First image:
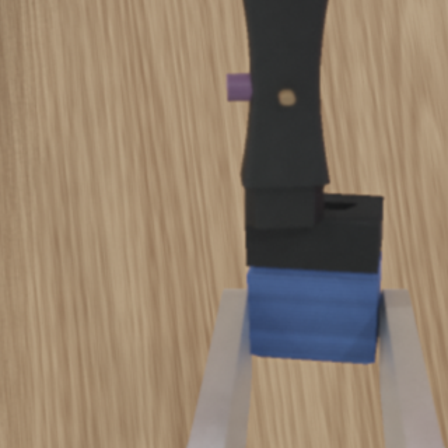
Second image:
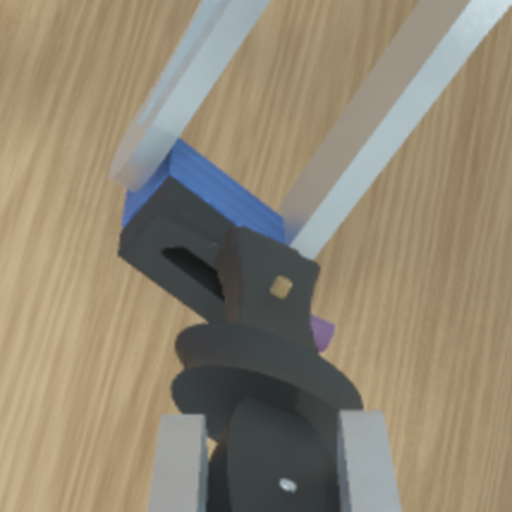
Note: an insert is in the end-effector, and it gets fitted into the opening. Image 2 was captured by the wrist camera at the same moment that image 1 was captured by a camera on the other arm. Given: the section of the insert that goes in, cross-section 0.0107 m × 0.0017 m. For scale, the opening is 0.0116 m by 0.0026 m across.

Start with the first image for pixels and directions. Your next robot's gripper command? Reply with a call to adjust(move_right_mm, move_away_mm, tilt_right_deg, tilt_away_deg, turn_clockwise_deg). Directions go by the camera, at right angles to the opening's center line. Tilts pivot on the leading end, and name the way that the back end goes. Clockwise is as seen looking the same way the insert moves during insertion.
adjust(4.3, 7.5, -1, 0, 14)
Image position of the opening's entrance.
(315, 205)
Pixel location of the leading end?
(284, 225)
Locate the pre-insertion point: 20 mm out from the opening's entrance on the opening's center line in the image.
(315, 66)
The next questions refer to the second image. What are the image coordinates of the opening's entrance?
(203, 273)
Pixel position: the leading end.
(267, 243)
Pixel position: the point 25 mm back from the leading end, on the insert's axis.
(269, 336)
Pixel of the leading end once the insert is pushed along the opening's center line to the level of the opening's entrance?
(267, 241)
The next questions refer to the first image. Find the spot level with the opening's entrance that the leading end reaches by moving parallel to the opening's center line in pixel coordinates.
(285, 228)
